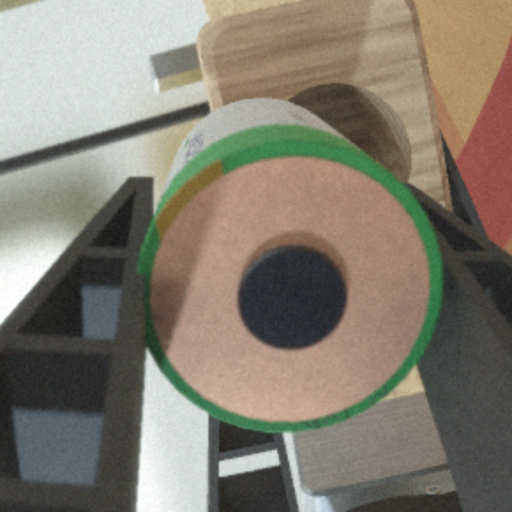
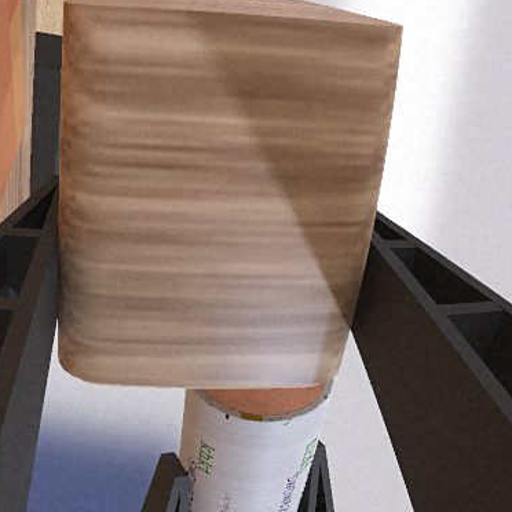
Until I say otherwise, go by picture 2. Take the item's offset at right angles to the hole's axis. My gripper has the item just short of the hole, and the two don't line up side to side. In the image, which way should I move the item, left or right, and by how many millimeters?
Left, 16.3 mm
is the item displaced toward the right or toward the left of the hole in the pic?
toward the right
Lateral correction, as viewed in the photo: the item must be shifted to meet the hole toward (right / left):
Left
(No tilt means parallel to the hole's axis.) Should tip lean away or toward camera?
away
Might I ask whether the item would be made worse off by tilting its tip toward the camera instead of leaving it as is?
Yes
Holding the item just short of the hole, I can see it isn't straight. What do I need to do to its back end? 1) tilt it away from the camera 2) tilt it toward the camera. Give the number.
2
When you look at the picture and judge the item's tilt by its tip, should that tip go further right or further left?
The tip should go further right.
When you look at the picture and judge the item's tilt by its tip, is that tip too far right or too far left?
The tip is too far left.
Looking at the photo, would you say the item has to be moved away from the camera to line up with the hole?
No
